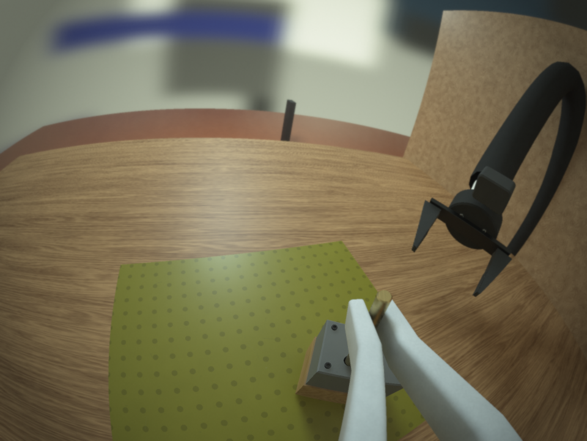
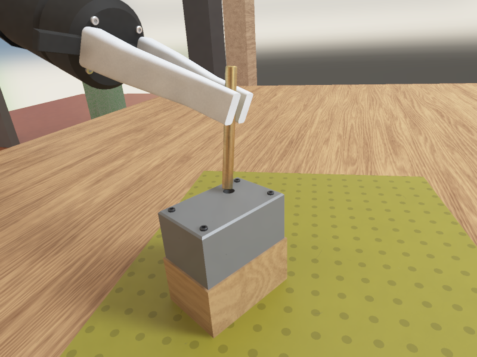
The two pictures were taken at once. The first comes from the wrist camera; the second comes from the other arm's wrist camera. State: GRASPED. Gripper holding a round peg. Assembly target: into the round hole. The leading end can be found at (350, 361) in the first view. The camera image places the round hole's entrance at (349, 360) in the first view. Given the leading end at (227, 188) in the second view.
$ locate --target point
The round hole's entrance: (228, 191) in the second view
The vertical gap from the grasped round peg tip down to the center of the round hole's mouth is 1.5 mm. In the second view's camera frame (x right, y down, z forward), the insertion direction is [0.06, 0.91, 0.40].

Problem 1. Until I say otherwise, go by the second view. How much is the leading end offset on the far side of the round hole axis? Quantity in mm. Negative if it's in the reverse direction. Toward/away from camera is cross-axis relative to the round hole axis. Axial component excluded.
1
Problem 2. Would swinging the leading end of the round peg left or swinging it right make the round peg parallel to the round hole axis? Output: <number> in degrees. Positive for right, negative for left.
6
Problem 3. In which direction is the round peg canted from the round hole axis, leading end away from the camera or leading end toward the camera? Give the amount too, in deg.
Toward, 7 deg
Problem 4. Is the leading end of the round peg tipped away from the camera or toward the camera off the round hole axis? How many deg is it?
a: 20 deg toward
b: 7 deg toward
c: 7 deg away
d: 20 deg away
b
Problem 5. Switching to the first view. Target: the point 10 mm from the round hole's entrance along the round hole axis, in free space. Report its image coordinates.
(355, 354)
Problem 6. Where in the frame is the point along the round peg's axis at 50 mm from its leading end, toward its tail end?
(372, 320)
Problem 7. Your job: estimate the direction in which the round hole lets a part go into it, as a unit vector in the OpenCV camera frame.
[-0.16, 0.79, 0.58]
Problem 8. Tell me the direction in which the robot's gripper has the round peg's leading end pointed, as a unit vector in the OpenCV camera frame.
[0.00, 0.81, 0.58]
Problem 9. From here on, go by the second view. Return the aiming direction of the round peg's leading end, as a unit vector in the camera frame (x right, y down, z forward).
[-0.04, 0.96, 0.28]
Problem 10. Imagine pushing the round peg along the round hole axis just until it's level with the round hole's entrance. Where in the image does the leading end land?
(227, 190)
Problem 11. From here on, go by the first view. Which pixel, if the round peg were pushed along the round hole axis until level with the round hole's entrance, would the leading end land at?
(349, 362)
